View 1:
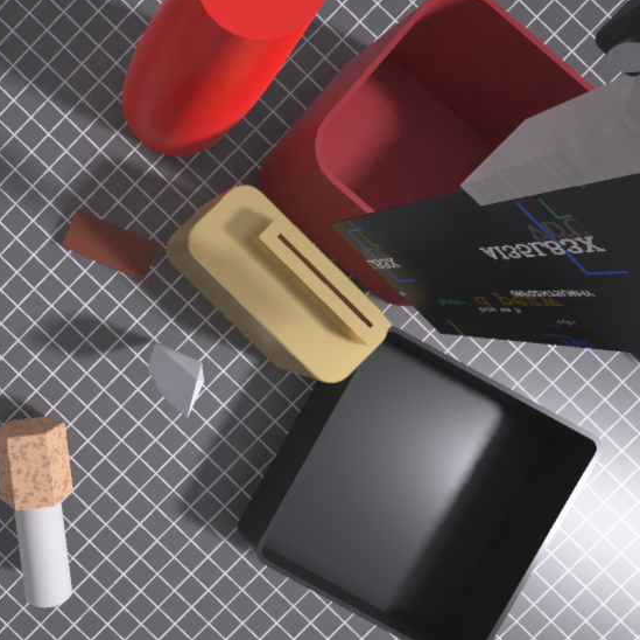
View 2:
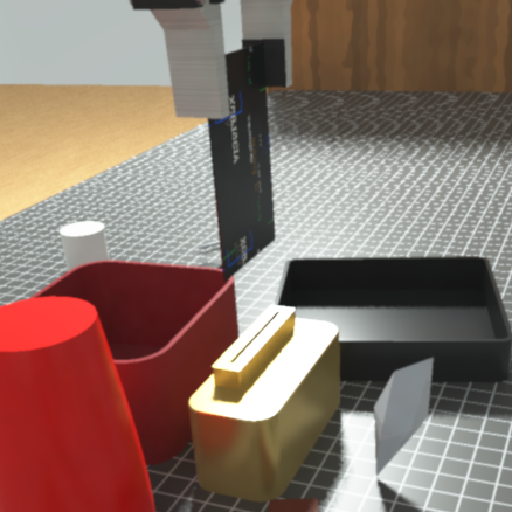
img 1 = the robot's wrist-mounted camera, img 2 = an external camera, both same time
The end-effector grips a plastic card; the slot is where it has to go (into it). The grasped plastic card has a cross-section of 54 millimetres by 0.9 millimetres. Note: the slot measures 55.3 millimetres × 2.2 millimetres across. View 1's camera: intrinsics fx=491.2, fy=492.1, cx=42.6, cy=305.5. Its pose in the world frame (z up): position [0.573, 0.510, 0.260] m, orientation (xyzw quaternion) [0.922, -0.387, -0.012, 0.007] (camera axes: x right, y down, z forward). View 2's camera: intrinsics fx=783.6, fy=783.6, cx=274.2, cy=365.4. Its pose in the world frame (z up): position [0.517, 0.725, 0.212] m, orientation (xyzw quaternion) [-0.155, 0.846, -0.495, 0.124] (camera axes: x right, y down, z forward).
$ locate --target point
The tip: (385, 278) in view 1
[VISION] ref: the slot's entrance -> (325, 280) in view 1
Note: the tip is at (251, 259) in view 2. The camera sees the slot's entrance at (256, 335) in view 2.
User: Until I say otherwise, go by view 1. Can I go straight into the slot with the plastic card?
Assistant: Yes. It's lined up and straight, so slide it straight in.
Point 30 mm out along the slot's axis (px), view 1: (371, 278)
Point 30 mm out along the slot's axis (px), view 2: (251, 275)
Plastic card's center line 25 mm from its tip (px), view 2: (246, 204)
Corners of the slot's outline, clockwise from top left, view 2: (276, 311), (280, 311), (233, 363), (228, 362)
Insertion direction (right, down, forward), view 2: [0.06, 0.88, 0.48]
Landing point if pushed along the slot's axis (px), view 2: (256, 335)
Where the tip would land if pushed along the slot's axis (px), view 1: (325, 281)
